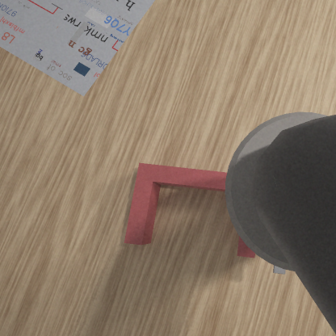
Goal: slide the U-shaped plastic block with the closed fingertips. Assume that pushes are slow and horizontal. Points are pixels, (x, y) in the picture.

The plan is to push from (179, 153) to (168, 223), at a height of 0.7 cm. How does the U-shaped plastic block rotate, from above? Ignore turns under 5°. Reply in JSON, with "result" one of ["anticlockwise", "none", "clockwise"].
{"result": "anticlockwise"}
